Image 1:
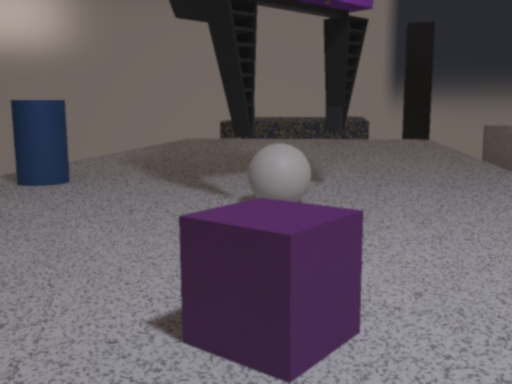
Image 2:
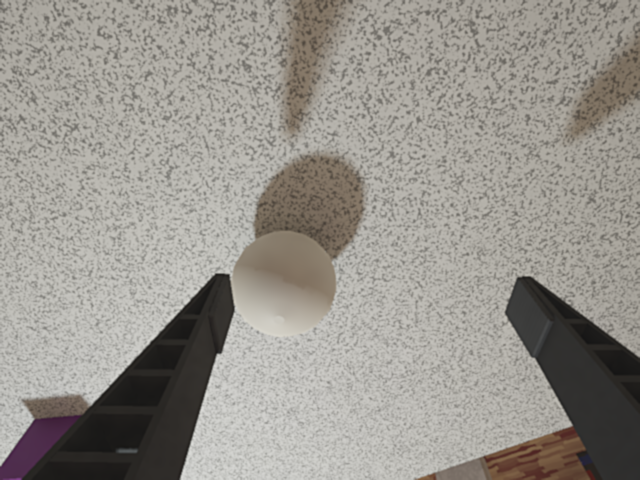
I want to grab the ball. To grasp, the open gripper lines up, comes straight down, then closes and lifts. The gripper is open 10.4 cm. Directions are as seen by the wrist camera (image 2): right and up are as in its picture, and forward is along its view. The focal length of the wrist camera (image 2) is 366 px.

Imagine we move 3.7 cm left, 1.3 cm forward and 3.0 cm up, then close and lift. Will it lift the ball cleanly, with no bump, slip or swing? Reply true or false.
false
